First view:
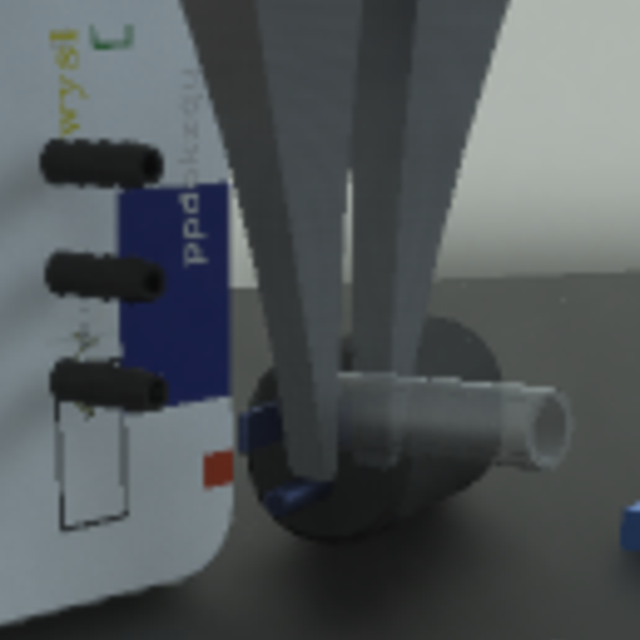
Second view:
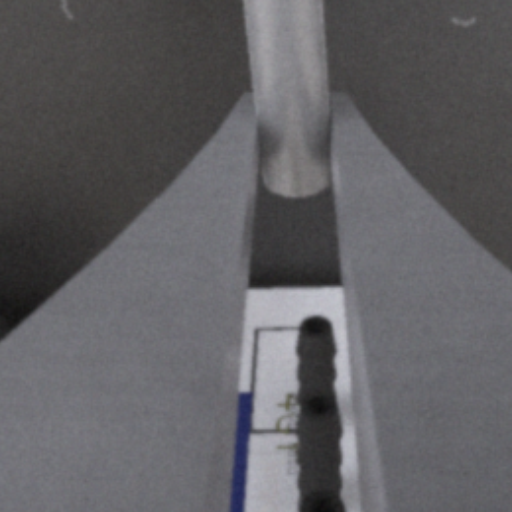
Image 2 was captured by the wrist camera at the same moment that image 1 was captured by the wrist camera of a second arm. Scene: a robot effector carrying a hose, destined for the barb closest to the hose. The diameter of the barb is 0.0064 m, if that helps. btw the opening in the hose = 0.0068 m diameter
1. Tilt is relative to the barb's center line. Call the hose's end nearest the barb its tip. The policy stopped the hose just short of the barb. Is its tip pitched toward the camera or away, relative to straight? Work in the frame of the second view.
Its tip is pitched away from the camera.
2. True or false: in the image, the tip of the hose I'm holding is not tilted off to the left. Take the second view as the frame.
True
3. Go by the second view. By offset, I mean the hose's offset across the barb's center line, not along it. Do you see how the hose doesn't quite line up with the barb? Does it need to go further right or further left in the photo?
It needs to go further right.
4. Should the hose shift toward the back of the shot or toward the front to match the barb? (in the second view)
Toward the back
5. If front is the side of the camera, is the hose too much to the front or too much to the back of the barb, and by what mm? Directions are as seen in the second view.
Too much to the front, 0.8 mm.
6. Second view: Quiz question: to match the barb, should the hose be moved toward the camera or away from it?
Away from it
